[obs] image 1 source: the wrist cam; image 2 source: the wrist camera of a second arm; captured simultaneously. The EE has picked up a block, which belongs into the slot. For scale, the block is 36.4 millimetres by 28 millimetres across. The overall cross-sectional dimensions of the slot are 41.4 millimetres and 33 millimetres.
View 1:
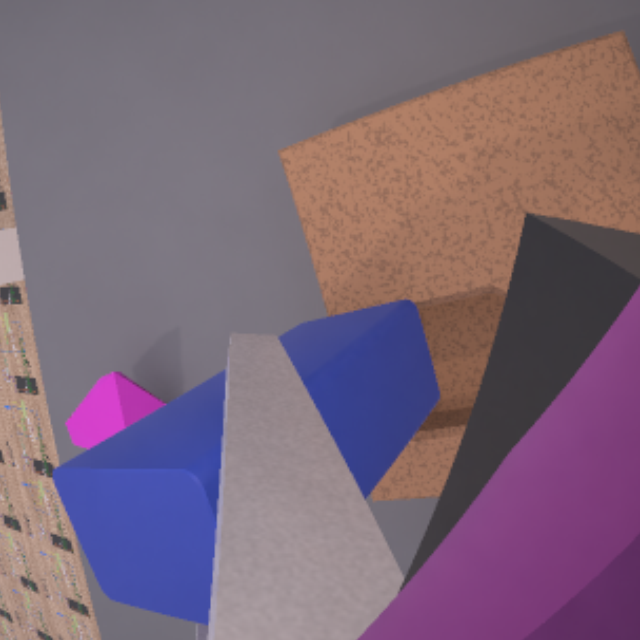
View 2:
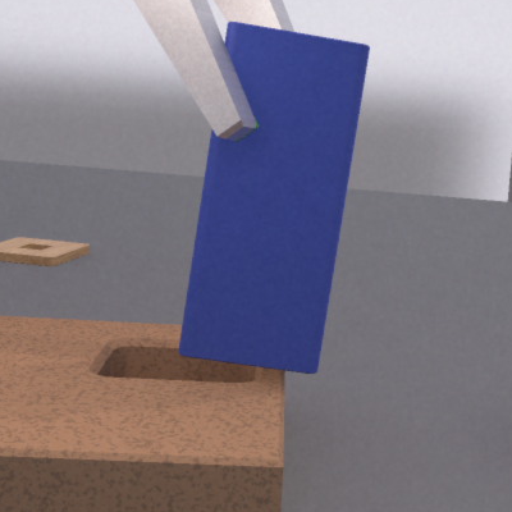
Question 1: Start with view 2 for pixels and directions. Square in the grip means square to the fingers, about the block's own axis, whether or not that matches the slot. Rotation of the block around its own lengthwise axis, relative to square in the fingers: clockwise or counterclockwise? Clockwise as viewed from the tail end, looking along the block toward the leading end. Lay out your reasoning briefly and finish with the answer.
Across its leading end, its midline runs from [181, 343] to [315, 362]
Square in the fingers, that would run from [193, 337] to [307, 369]
So it's rolled about 30° counterclockwise
So: Counterclockwise
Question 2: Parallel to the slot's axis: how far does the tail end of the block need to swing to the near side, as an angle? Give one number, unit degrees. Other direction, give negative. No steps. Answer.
3
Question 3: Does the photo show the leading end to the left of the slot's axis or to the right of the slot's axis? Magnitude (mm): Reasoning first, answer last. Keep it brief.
Leading end at [248, 352], slot at [181, 358]
Gap along the axis ≈ 4.6 mm
Pushed straight in, it lands at [248, 369]
Its miss has a component of 67.5 px right
Scale that way ≈ 3.67 px/mm
Offset = 67.5 / 3.67 = 18.4 mm
So: Right, 18.4 mm
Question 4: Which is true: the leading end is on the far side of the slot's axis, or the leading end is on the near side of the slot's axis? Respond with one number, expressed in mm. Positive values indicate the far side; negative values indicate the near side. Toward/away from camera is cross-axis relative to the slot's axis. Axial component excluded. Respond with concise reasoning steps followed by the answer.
View 2: leading end at [248, 352], slot at [181, 358]
View 1: leading end at [366, 362], slot at [443, 369]
Let g be the gap along the axis, d the offset away from view 2's camera, and s the offset to the right in view 2
s ≈ 18.4 mm
In view 2 it looks 1.9 mm out along the axis: 0.96 g + 0.3 d - 0.01 s = 1.9
In view 1 it looks -18.0 mm across the axis (right is positive): 0.75 d - 0.66 s = -18.0
Solving: g = 4.6 mm, d = -7.8 mm
So: -7.8
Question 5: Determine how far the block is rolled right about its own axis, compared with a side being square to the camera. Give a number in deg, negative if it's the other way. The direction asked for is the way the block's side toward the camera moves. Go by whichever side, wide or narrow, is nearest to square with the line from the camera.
1
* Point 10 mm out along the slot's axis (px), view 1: [435, 381]
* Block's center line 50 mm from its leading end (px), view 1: [265, 450]
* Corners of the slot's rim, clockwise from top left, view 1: [356, 323], [506, 290], [530, 418], [384, 438]
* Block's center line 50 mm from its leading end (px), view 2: [277, 170]
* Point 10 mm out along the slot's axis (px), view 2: [182, 323]
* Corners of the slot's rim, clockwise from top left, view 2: [116, 338], [257, 345], [253, 381], [92, 373]
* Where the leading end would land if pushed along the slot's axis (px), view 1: [371, 357]
